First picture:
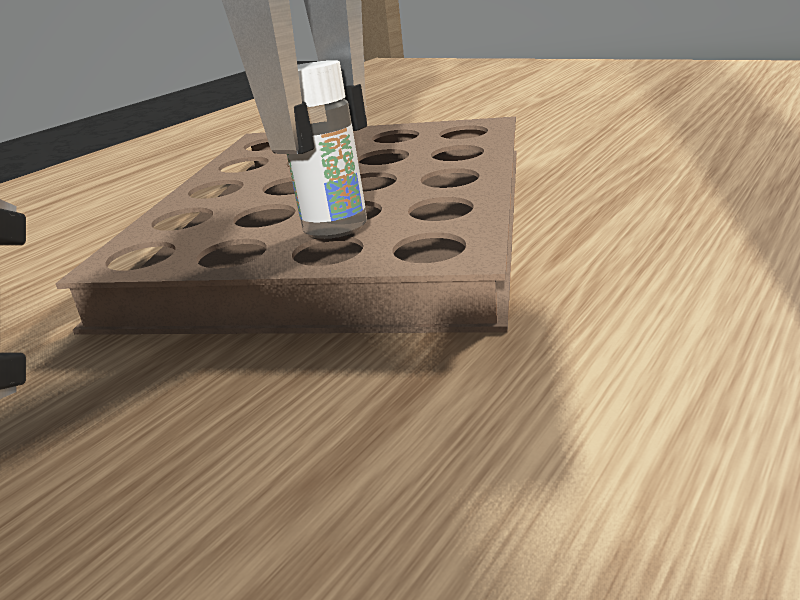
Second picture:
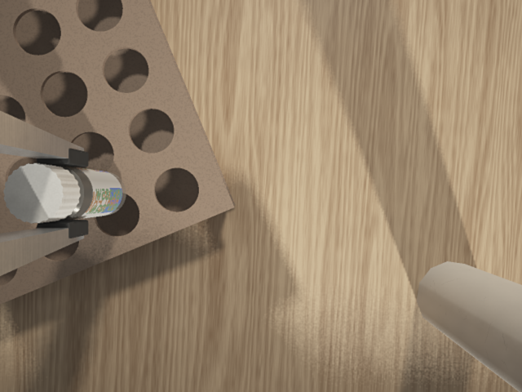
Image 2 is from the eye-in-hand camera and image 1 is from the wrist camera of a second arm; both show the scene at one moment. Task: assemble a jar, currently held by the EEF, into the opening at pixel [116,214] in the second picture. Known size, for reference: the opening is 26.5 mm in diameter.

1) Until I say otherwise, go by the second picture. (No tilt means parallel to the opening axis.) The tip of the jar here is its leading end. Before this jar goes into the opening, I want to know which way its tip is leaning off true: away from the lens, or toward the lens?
Toward the lens
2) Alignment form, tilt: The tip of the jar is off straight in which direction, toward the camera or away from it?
The tip is off straight by 3° toward the camera.
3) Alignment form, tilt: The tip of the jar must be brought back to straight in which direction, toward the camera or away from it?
The tip must be brought back 3° away from the camera.
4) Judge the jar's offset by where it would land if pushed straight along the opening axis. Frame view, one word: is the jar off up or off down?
up
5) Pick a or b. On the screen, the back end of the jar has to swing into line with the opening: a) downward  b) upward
a
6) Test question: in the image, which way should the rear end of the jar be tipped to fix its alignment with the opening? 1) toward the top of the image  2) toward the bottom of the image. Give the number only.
2
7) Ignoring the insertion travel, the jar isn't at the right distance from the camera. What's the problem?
It's too far from the camera.
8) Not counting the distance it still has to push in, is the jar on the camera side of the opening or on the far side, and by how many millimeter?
On the far side, 2.9 mm.
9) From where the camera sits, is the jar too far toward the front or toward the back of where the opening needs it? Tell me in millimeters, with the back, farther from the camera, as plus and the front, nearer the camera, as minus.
+2.9 mm
